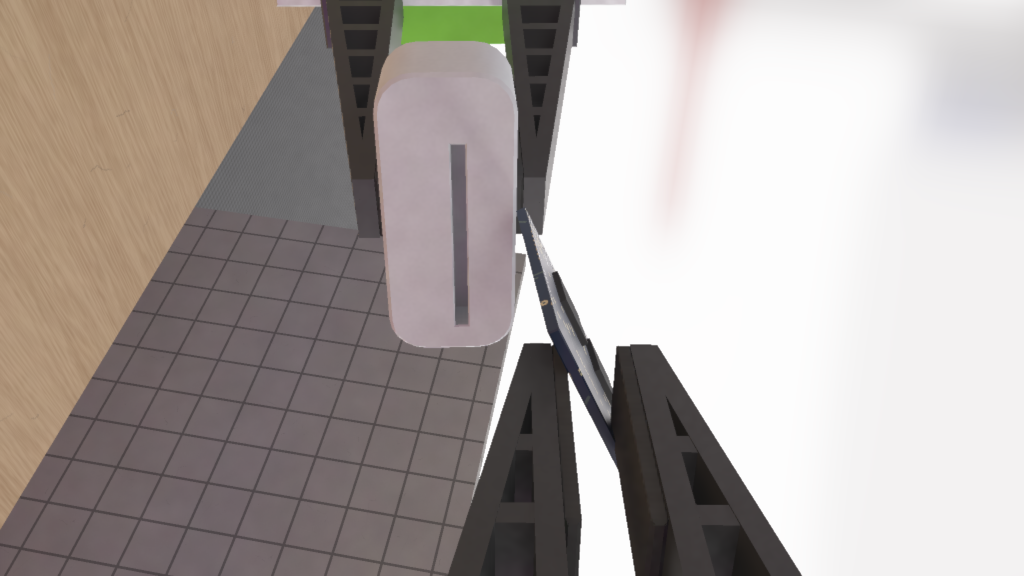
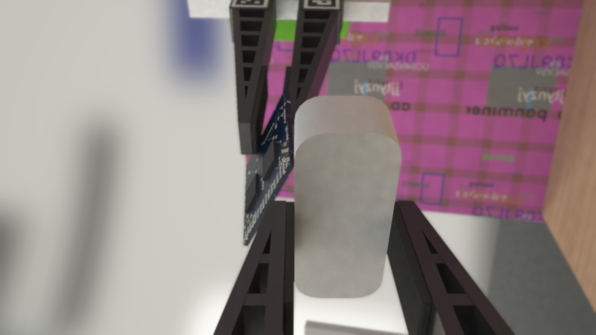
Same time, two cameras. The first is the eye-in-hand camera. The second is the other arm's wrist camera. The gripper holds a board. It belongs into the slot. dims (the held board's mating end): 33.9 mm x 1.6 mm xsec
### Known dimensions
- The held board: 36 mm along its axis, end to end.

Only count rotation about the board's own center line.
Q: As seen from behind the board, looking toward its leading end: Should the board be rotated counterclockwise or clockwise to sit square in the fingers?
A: clockwise

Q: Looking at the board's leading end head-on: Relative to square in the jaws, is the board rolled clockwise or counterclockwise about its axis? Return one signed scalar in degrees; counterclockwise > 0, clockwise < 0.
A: -24

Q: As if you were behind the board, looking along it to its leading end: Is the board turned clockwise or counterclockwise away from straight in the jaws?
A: counterclockwise

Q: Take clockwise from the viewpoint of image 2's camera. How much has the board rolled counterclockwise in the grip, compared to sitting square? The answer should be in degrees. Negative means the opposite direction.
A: -24
